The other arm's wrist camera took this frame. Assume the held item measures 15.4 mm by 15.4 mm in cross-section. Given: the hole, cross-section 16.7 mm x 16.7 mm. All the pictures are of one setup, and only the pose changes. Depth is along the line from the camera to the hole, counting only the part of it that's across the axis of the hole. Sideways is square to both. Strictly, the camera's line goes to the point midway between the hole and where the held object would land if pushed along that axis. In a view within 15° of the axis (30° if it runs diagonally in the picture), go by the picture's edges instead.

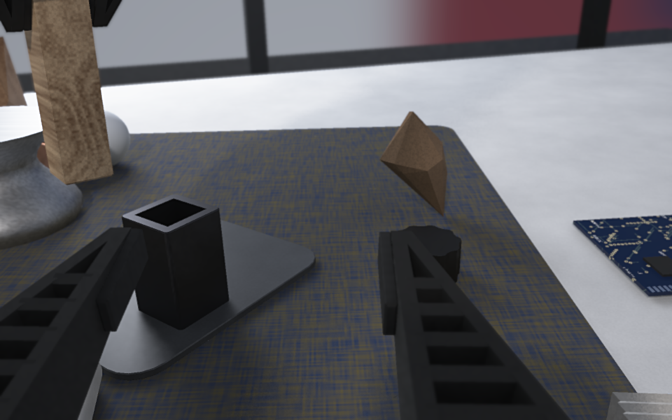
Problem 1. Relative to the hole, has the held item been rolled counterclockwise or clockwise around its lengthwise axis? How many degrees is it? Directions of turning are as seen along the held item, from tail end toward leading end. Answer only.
clockwise, 14°
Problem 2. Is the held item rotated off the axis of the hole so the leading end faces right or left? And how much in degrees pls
left, 2°
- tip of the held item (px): (81, 175)
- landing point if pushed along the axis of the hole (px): (88, 207)

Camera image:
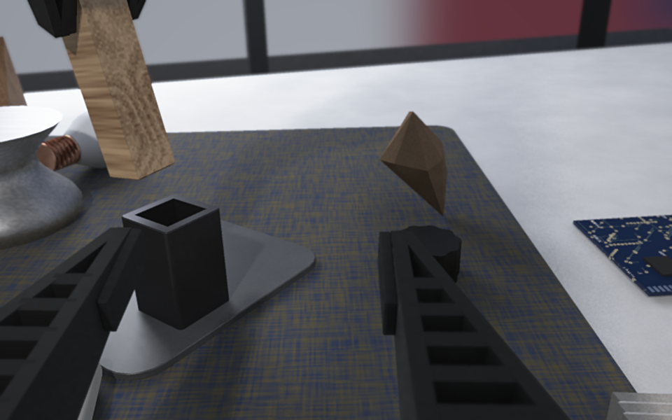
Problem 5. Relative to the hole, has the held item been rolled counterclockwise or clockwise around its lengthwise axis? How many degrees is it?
0°
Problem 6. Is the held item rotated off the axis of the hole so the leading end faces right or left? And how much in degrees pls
right, 8°
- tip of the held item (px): (143, 171)
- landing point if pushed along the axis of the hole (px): (148, 204)

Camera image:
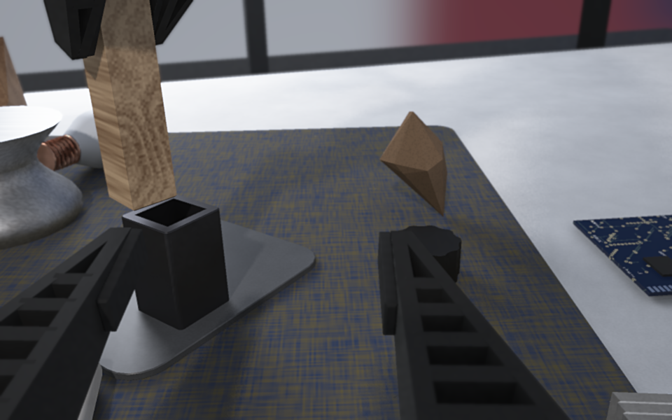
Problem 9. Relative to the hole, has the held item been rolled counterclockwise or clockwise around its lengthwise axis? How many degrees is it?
clockwise, 9°
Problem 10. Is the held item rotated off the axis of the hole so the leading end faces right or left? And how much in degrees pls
0°
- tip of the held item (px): (143, 197)
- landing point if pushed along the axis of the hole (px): (146, 216)

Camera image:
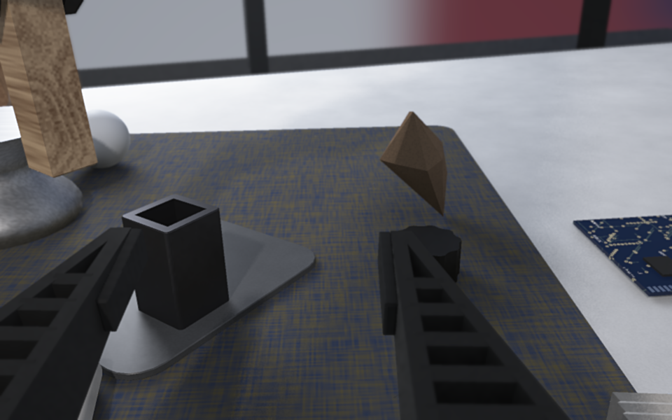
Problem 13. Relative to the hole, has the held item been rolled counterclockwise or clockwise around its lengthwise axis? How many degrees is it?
clockwise, 4°
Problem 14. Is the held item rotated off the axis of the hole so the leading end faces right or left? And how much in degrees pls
right, 1°
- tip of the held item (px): (63, 166)
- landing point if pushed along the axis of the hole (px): (73, 210)

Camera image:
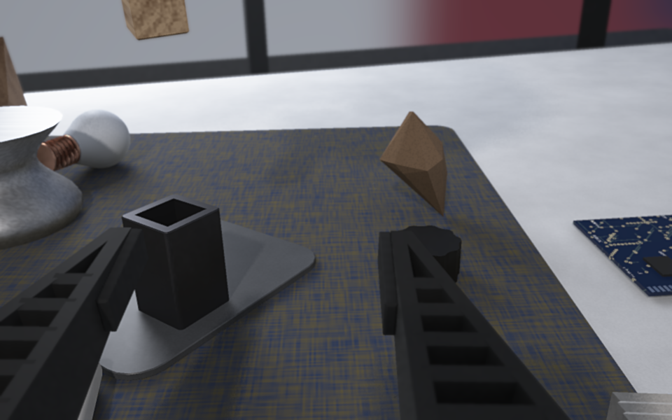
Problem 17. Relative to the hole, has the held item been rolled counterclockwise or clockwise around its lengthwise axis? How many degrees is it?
clockwise, 28°
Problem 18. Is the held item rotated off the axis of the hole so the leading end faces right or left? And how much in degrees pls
right, 2°
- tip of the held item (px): (157, 31)
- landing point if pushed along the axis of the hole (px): (181, 206)

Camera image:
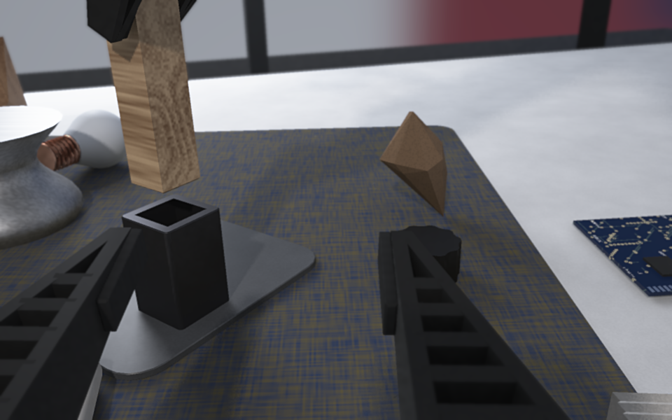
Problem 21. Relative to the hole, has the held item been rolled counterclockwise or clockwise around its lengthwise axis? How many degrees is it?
0°
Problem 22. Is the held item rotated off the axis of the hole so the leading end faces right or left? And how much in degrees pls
0°
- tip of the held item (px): (166, 181)
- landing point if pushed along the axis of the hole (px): (170, 211)
